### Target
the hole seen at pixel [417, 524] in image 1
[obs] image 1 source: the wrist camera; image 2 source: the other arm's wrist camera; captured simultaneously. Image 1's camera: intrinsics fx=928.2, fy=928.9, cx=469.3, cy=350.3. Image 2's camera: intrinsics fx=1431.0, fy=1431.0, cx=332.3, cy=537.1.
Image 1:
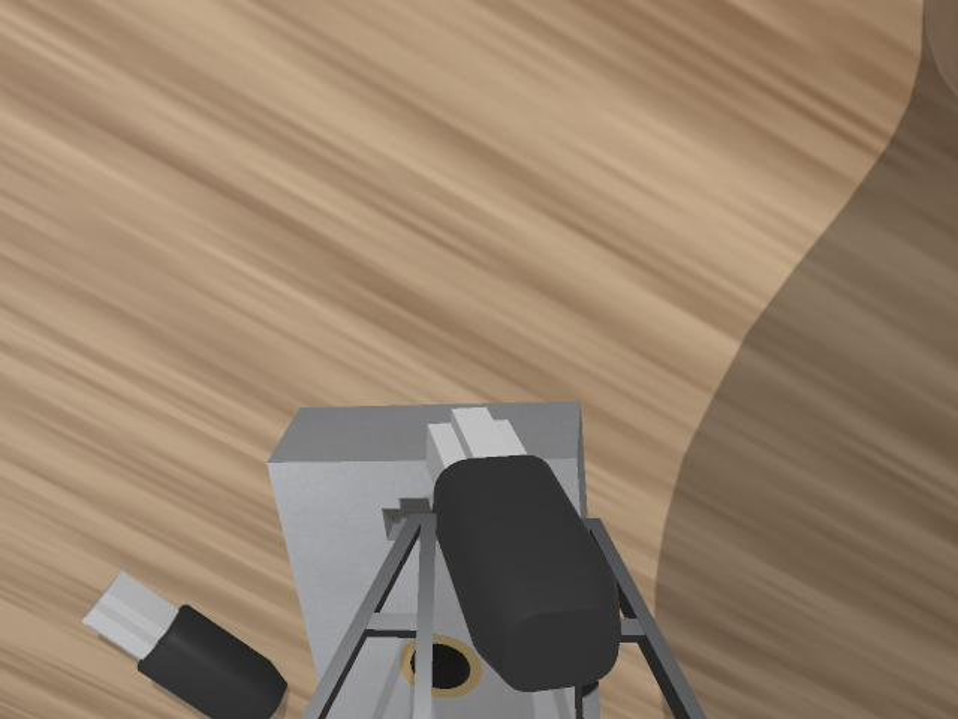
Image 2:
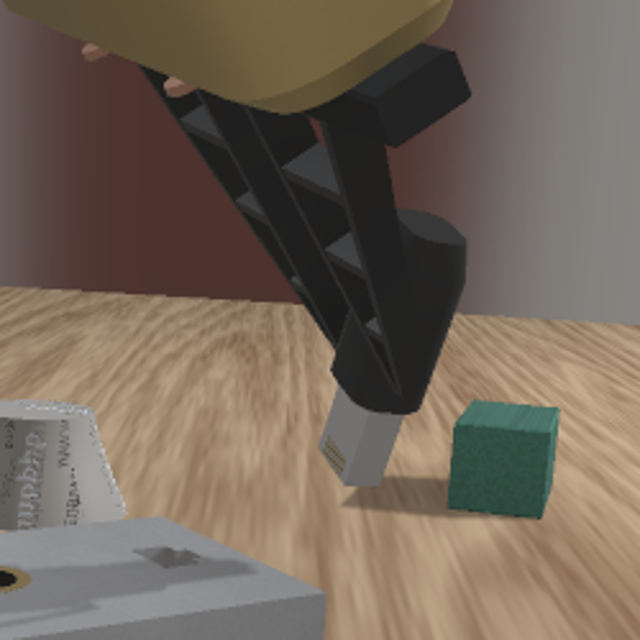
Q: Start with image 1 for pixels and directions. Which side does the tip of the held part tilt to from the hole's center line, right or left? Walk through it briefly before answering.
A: Tip at (466, 441)
30 mm back along its center line: (524, 567)
If it were straight, that would be at (429, 581)
The difference has a component of 87.8 px right
At about 8.78 px/mm, that's 87.8 / 8.78 = 10.0 mm
Its rear end leans asin(10.0 / 30) = 19° that way, so its tip points left
Answer: Left
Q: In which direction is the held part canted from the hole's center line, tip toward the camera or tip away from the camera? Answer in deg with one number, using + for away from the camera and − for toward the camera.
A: +8
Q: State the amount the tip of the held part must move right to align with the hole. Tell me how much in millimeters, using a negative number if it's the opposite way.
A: -3.7
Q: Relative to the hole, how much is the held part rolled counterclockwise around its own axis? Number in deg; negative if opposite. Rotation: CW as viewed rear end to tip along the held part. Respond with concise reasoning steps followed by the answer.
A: Across its tip, its midline runs from (426, 444) to (505, 439)
Matched to the hole, that would run from (426, 450) to (505, 433)
So it's rolled about 9° clockwise
Answer: -9
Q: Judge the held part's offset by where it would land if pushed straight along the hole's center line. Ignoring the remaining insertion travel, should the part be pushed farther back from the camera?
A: Yes.
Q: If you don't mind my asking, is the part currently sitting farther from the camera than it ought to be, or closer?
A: closer
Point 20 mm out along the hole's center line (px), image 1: (393, 604)
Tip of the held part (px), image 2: (347, 468)
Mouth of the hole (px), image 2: (165, 556)
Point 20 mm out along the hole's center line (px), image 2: (169, 439)
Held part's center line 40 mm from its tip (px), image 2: (422, 249)
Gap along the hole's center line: 16.0 mm
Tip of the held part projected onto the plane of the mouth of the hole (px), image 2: (341, 560)
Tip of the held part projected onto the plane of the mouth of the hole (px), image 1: (480, 387)
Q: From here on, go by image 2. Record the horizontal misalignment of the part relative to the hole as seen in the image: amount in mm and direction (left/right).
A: 29.7 mm right
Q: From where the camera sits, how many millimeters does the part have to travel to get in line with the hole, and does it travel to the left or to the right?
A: 29.7 mm, to the left
